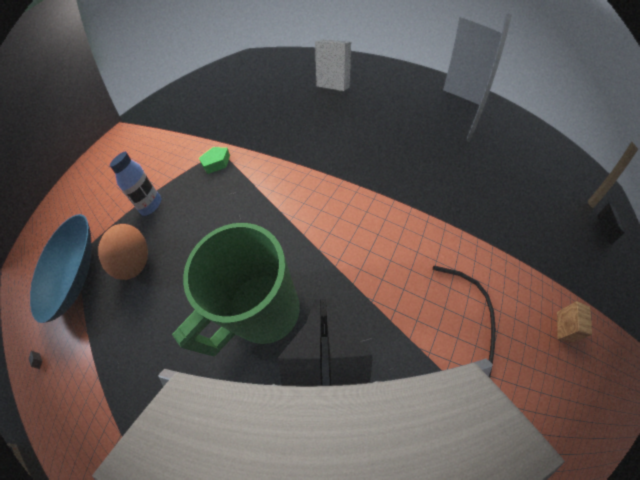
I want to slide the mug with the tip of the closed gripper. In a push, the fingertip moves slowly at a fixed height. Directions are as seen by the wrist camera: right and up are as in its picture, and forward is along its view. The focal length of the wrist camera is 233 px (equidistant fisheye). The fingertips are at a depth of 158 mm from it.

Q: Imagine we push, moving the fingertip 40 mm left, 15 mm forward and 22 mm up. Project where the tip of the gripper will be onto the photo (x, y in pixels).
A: [270, 273]

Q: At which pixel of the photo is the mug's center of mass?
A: [246, 300]

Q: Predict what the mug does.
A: It slides, and turns counterclockwise by about 20° (seen from above).
